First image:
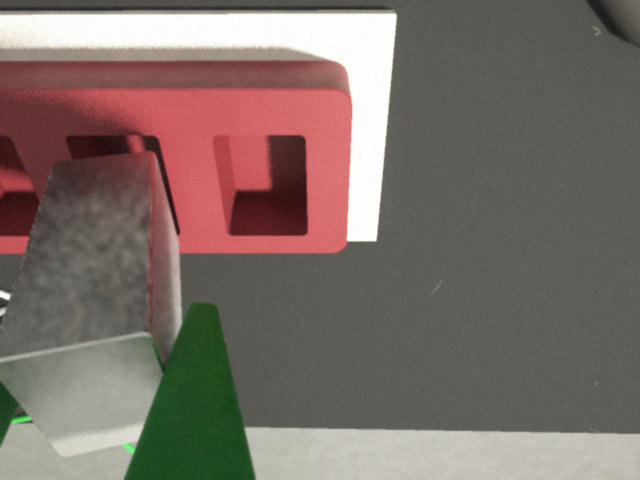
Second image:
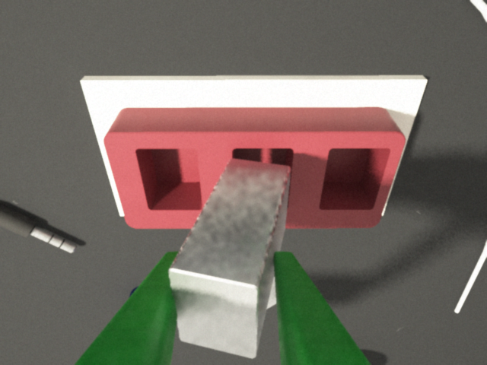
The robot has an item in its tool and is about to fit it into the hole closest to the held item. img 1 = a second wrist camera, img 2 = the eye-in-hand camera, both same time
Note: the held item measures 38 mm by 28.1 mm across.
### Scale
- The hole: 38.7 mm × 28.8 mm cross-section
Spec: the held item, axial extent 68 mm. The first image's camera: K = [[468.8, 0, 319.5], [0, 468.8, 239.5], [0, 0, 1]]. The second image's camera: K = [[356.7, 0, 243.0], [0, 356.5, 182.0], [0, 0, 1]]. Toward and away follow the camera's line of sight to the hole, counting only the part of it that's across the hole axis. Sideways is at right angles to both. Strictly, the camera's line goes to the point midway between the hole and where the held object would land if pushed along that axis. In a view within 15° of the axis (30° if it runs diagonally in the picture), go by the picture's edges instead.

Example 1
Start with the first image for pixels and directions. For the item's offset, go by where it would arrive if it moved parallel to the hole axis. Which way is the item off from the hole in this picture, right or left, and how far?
Right, 1.6 mm

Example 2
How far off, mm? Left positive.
-1.6 mm

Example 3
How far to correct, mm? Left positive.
1.6 mm

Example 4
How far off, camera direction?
1.3 mm too close to the camera.

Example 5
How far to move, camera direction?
1.3 mm away from the camera.

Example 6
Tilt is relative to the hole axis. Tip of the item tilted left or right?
Left
